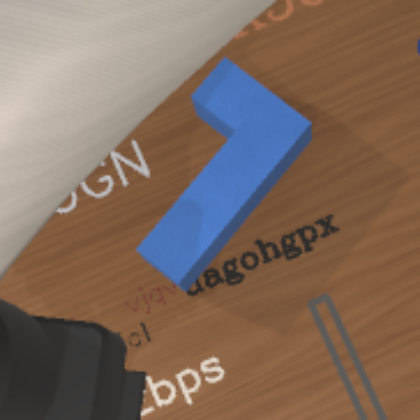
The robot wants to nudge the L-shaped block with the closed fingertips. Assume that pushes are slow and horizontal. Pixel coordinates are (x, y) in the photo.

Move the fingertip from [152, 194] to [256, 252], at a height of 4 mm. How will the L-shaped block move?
It slides, and turns counterclockwise by about 55° (seen from above).
